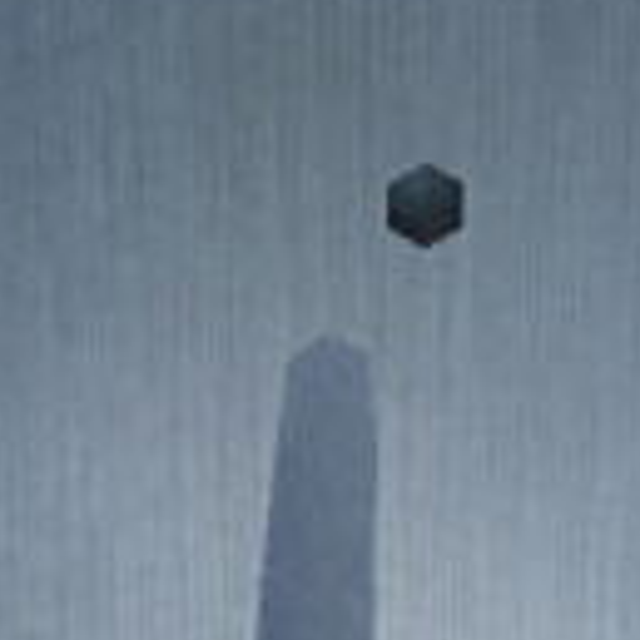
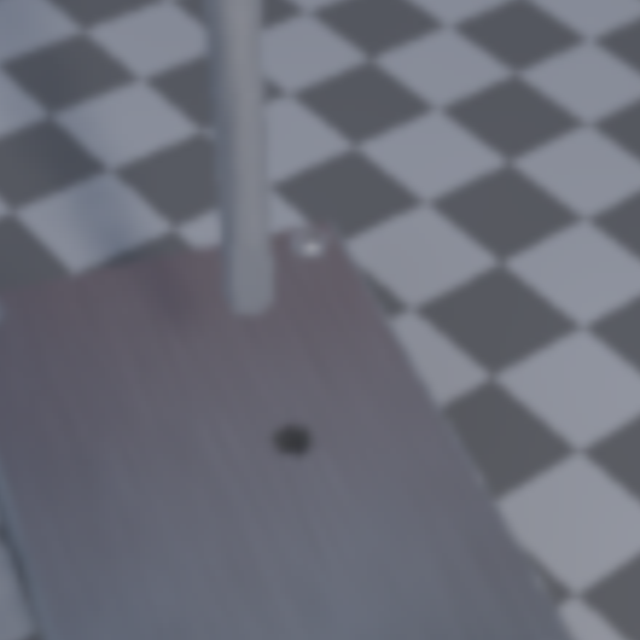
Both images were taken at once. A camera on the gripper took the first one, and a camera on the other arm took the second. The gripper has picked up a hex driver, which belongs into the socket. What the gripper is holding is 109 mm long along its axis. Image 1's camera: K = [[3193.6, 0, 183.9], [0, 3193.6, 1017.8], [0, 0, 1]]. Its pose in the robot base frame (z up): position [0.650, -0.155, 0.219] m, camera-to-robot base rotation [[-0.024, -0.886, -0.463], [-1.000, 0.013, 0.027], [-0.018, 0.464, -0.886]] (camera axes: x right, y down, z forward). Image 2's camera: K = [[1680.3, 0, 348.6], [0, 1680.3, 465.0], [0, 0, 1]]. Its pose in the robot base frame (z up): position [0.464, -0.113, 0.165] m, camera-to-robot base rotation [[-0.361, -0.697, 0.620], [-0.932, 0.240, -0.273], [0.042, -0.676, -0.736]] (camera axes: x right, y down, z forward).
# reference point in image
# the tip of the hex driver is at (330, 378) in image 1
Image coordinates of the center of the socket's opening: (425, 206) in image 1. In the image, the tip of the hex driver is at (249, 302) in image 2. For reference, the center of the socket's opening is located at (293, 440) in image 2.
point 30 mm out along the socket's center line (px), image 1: (452, 332)
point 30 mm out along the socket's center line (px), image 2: (298, 258)
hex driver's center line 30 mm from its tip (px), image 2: (236, 74)
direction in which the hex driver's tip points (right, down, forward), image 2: [0.00, 0.68, 0.74]
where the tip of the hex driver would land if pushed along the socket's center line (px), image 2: (250, 470)
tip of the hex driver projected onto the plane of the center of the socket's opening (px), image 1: (320, 256)
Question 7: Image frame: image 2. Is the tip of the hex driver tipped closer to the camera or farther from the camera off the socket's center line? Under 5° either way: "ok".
ok
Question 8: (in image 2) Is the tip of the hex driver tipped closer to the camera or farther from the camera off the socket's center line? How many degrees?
0°
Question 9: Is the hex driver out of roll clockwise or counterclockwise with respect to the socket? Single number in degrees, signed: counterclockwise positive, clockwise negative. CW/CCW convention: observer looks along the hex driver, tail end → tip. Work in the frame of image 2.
5
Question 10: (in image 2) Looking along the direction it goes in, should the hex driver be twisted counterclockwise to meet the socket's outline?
No.
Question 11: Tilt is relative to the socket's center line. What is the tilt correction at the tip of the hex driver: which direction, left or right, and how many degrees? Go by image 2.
Left, 2°
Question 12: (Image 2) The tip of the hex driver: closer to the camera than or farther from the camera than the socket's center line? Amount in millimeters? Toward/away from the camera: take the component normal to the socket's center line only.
closer, 5.3 mm
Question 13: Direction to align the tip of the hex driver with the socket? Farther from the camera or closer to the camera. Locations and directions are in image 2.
farther
